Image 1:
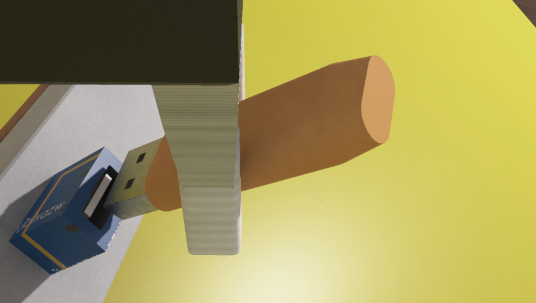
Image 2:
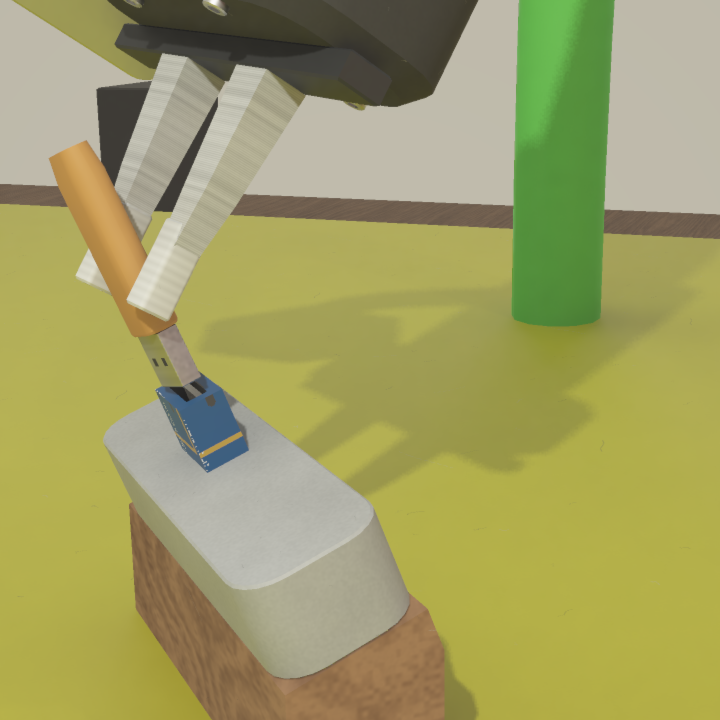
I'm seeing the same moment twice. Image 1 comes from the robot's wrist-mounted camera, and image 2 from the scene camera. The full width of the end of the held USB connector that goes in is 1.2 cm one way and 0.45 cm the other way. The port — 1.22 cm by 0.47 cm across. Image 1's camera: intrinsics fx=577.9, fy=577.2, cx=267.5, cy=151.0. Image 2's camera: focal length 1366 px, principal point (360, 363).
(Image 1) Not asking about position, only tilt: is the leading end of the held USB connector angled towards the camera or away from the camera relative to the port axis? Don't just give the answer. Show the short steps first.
If it were straight, the held USB connector would be seen about 47° from end-on
It's seen about 37° from end-on
Its rear end leans 47 - 37 = 10° towards the camera, so its leading end points away from the camera
=> Away
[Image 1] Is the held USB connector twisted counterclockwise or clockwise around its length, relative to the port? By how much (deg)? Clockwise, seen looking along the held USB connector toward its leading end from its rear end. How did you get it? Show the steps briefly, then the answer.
Across its leading end, its midline runs from (115, 177) to (135, 191)
Matched to the port, that would run from (116, 176) to (134, 193)
So it's rolled about 9° counterclockwise
=> 9° counterclockwise
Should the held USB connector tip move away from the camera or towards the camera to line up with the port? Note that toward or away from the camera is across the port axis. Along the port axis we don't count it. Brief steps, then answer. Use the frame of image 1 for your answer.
Image 1: leading end at (125, 184), port at (105, 196)
Image 2: leading end at (181, 382), port at (187, 389)
Let g be the gap along the axis, d the offset away from image 1's camera, and s the offset downward in image 1
s ≈ -0.2 mm
In image 1 it looks 3.9 mm out along the axis: 0.71 g + 0.71 d = 3.9
In image 2 it looks 1.7 mm out along the axis: 0.93 g - 0.34 d + 0.1 s = 1.7
Solving: g = 2.8 mm, d = 2.7 mm
=> Towards
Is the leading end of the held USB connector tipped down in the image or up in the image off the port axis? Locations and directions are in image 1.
Up
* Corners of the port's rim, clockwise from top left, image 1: (109, 164), (127, 181), (101, 231), (80, 212)
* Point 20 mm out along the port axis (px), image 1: (190, 154)
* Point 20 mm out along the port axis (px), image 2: (148, 303)
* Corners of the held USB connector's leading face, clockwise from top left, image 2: (162, 387), (180, 377), (202, 377), (183, 387)
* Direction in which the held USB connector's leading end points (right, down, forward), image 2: [0.41, 0.89, 0.20]
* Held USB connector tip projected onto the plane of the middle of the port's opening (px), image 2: (187, 394)
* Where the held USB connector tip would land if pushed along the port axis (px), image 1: (114, 190)
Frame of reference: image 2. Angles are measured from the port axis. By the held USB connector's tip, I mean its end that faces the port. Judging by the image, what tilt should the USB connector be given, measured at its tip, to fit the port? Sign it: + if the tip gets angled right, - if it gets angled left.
-2°
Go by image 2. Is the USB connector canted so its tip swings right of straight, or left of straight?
Right
